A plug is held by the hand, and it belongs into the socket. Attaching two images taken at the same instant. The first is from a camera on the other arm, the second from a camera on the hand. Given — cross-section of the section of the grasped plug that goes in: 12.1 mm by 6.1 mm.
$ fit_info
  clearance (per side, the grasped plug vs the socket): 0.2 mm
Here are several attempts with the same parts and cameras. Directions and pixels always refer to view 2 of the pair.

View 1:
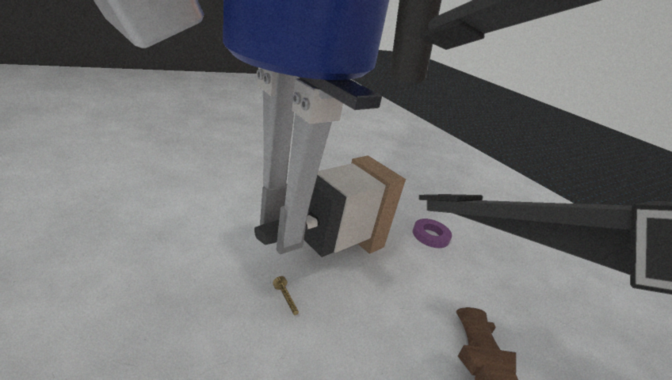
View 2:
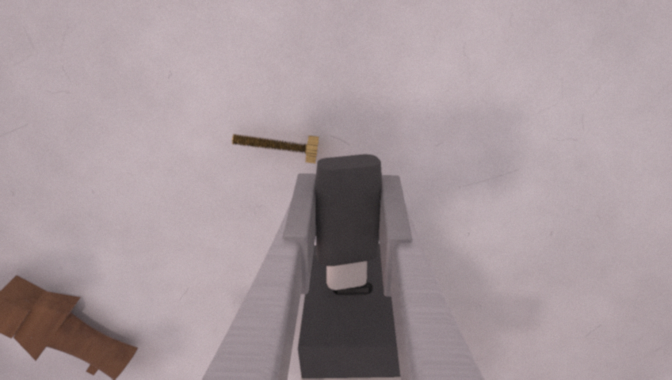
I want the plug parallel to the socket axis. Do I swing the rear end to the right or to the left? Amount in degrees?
4° left

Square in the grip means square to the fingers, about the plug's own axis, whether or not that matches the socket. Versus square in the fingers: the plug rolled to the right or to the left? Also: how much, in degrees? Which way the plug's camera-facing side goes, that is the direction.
17° right
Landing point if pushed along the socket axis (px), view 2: [346, 288]

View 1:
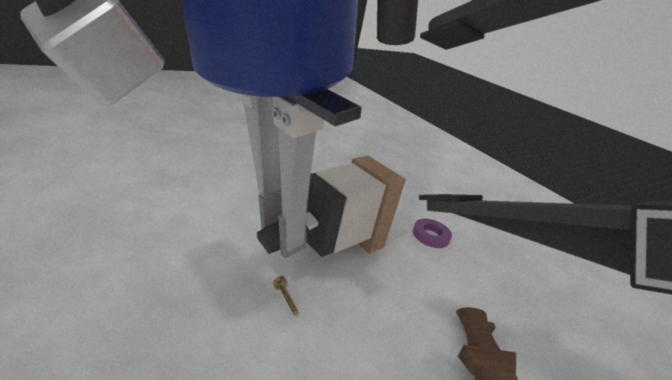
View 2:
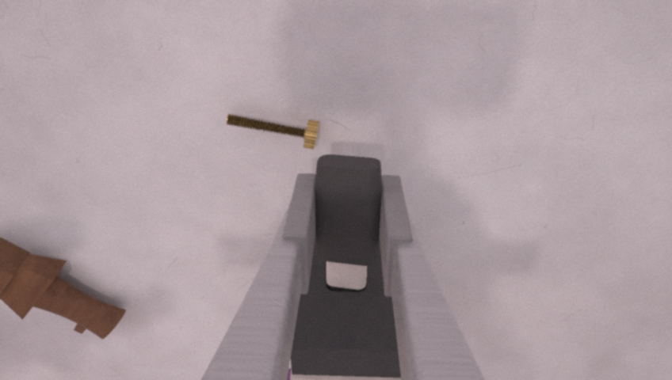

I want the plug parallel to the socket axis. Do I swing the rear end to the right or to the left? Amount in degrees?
0°

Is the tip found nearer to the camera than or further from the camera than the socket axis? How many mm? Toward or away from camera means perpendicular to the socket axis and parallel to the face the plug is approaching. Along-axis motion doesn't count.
0.0 mm

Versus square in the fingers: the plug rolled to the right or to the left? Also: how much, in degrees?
9° left
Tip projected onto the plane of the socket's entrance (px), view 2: [346, 283]

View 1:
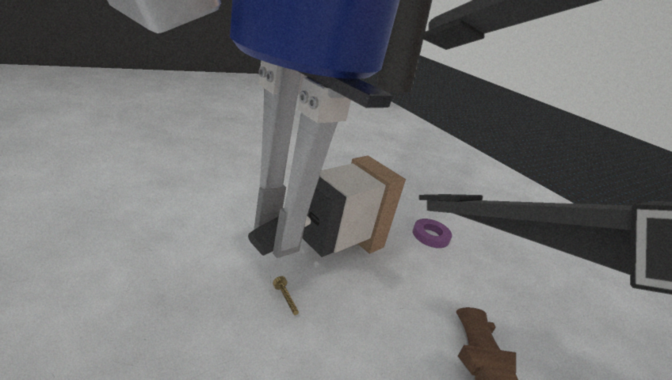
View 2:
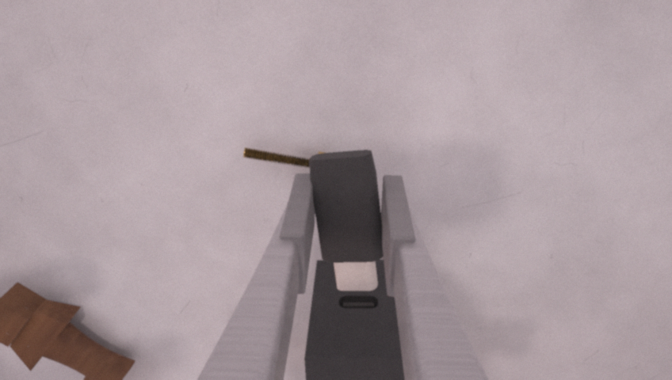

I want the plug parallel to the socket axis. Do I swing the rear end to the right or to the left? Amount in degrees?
6° right

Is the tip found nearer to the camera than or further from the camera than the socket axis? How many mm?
4.4 mm nearer

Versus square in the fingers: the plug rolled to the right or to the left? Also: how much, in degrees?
12° left
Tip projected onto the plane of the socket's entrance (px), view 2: [357, 310]

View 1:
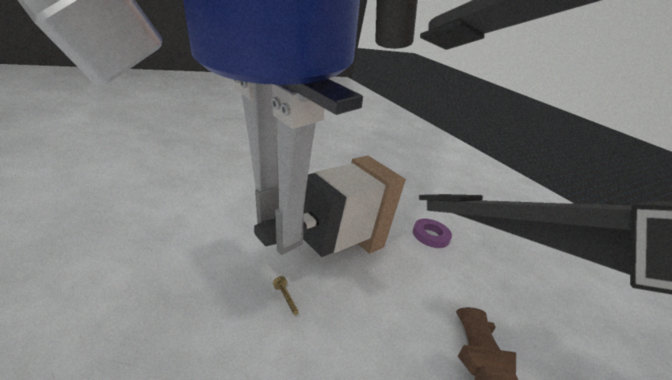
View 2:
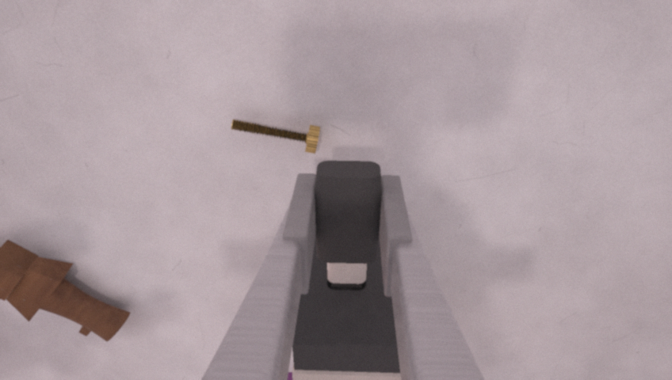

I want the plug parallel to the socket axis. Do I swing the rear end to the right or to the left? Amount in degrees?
0°

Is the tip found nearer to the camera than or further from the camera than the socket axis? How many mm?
0.2 mm nearer

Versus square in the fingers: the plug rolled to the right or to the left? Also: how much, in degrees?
0°
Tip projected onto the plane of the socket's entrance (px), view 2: [346, 283]

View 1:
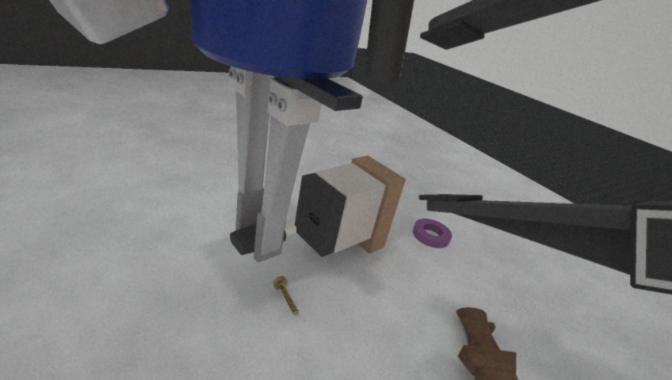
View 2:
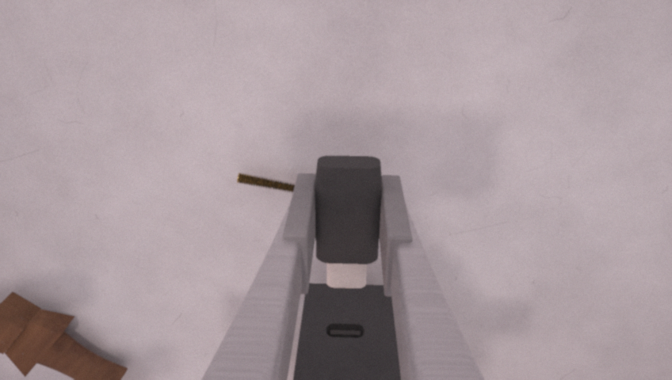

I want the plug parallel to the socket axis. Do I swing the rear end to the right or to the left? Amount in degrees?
0°

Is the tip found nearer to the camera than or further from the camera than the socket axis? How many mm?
0.0 mm

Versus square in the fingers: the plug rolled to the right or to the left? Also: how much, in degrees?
0°
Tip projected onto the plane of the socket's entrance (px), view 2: [345, 330]

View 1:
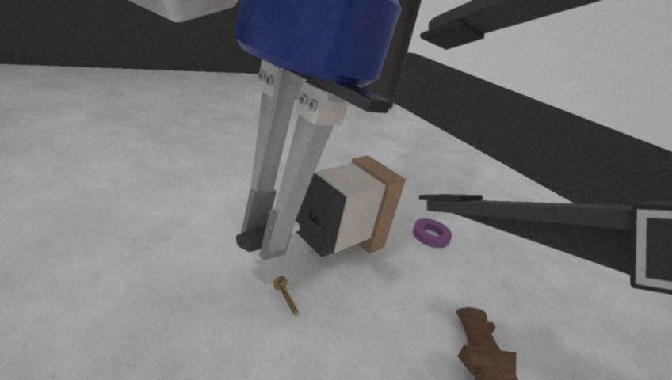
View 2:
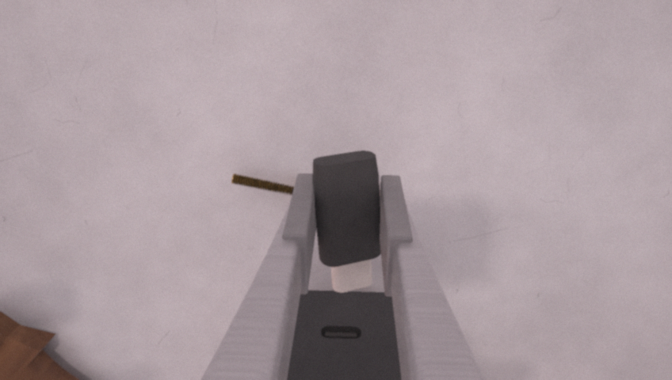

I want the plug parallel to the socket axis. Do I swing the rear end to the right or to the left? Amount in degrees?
5° right

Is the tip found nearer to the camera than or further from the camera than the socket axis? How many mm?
3.1 mm further

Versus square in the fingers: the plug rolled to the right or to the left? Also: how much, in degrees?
19° right
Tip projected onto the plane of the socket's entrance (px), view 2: [351, 326]
